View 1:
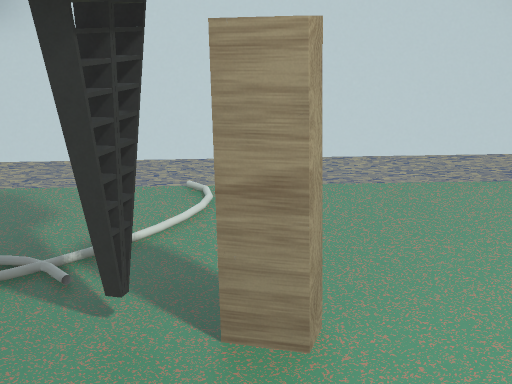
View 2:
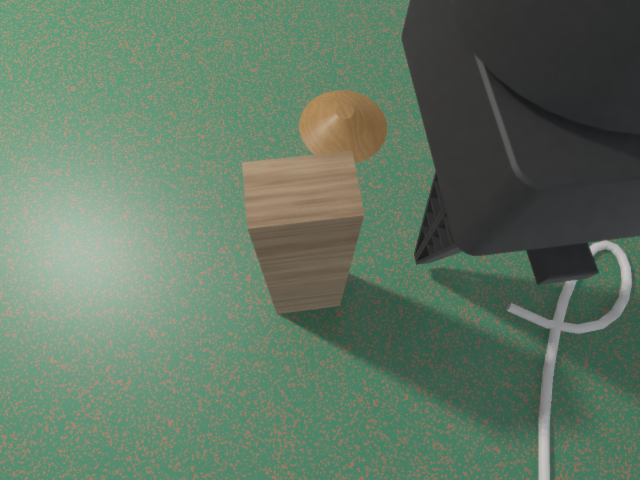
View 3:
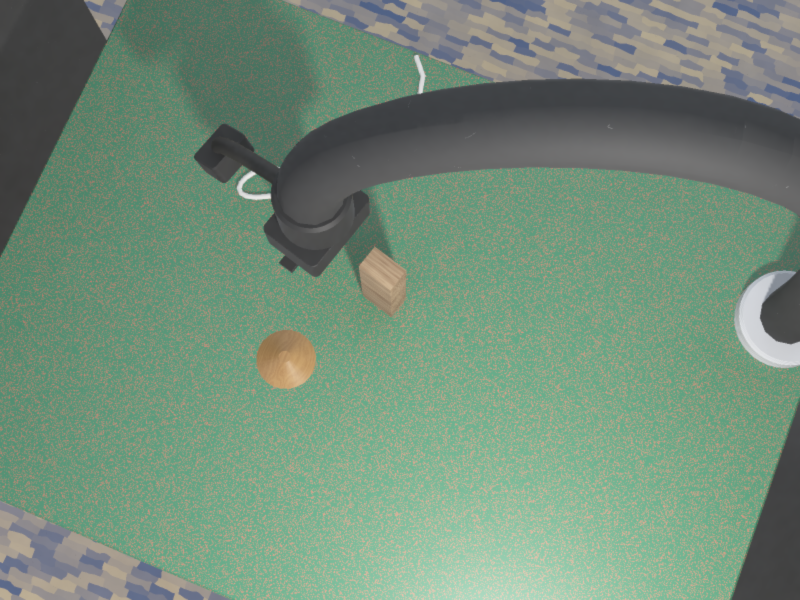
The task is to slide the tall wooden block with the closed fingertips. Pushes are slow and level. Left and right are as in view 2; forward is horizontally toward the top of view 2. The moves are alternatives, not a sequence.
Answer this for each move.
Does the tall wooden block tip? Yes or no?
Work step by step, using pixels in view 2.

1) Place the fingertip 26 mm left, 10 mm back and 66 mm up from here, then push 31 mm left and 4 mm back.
Center of mass: [304, 254]
Path: [397, 227] to [316, 236]
The push is 79 mm up, and the edge of the base is 17 mm past the center of mass.
Tipping takes table friction over about 0.2, and most tables have more.
Answer: Yes

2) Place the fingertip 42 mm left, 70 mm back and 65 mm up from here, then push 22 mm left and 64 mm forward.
Center of mass: [304, 254]
Path: [359, 390] to [297, 217]
The push is 78 mm up, and the edge of the base is 12 mm past the center of mass.
Tipping takes table friction over about 0.2, and most tables have more.
Answer: Yes
